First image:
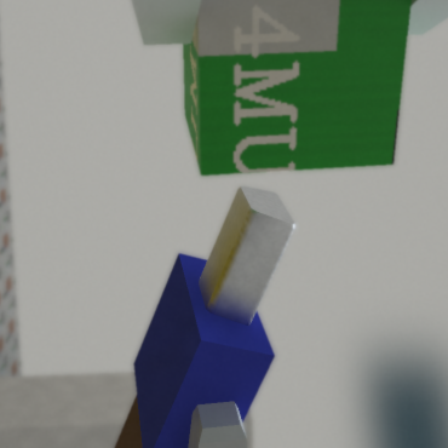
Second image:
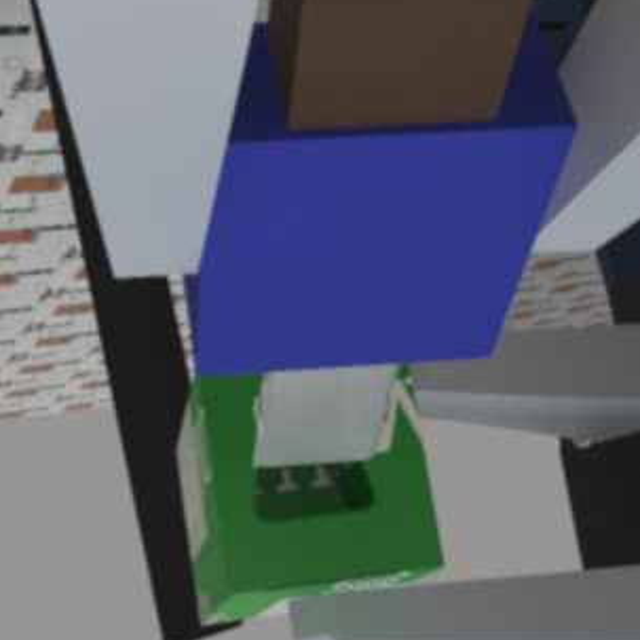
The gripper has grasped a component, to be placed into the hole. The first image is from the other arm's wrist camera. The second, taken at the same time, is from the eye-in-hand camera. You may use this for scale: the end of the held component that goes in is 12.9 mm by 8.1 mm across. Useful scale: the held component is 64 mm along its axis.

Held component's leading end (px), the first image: (266, 202)
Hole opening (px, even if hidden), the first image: (284, 135)
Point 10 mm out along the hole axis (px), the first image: (282, 192)
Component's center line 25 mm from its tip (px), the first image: (212, 322)
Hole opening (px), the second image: (312, 474)
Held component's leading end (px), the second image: (309, 433)
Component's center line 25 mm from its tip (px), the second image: (339, 274)
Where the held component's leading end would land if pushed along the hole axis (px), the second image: (292, 457)
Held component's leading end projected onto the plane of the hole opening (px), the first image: (267, 131)
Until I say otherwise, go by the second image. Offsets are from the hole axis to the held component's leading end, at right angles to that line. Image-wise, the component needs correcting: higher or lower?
Lower
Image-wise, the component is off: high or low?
High
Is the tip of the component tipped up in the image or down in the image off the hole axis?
Down
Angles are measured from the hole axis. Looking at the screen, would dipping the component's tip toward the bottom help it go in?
No
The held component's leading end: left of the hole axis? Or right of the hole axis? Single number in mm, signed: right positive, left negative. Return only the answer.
-2.2
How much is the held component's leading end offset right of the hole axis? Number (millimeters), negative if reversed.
-2.2
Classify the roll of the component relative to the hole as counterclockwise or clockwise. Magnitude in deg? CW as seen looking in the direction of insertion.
2.9° clockwise
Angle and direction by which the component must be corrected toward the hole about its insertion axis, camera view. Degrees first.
2.9° counterclockwise
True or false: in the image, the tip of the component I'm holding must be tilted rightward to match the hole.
False
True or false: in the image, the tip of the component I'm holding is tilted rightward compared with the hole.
True
